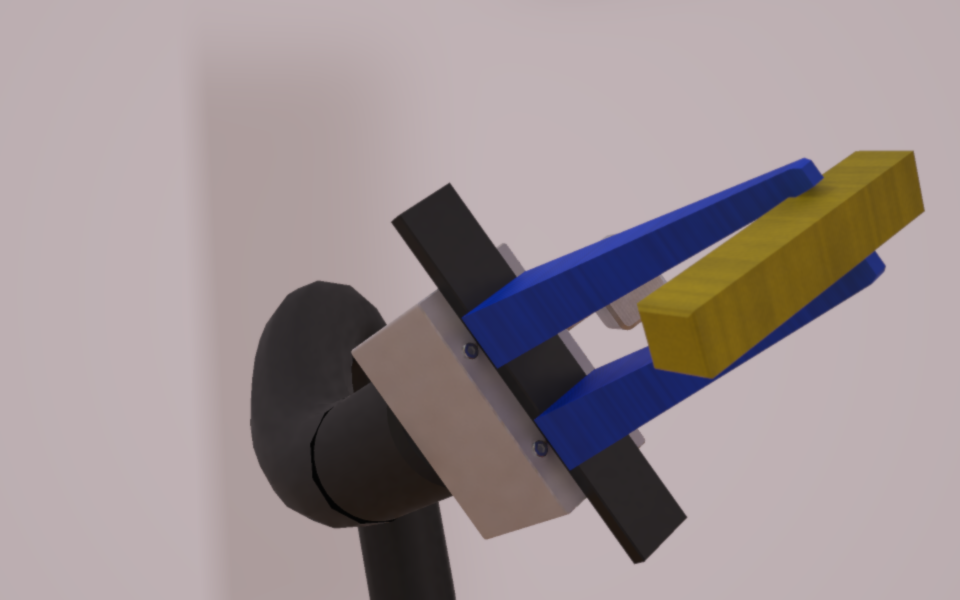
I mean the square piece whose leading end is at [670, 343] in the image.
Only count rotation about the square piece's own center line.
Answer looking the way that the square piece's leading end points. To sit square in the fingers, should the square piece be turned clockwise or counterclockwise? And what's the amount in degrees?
25° clockwise
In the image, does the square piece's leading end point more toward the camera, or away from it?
Toward
